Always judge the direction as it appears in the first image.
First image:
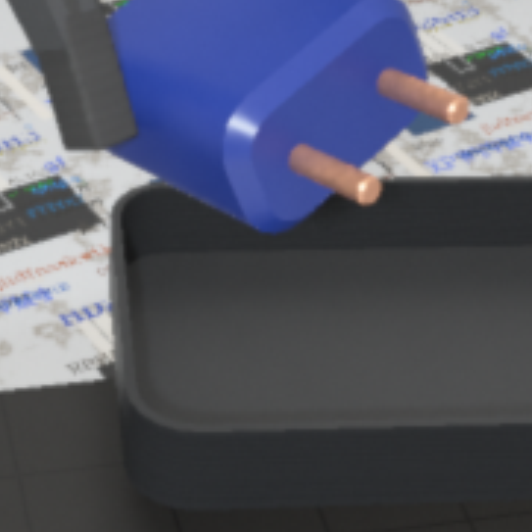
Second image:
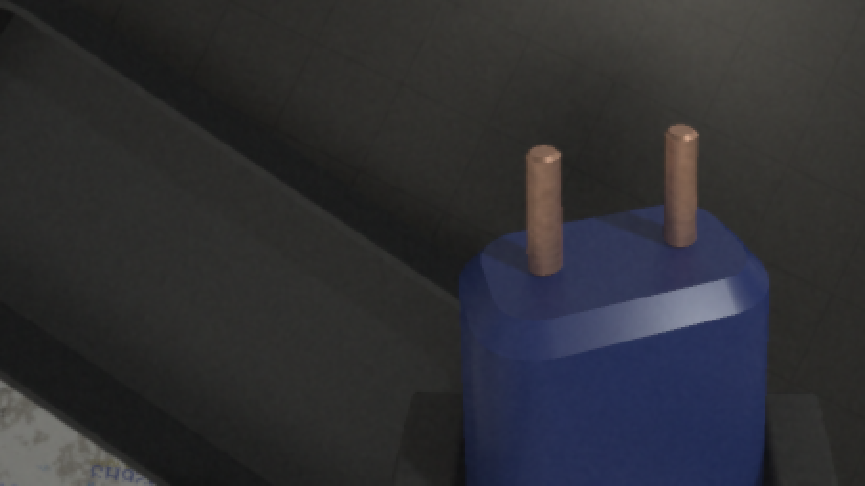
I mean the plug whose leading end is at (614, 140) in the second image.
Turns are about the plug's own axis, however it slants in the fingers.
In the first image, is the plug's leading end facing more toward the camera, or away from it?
Toward

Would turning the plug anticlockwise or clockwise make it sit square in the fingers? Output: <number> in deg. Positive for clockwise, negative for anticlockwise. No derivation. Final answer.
+20

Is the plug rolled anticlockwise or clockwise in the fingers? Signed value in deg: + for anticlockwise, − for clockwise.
+20
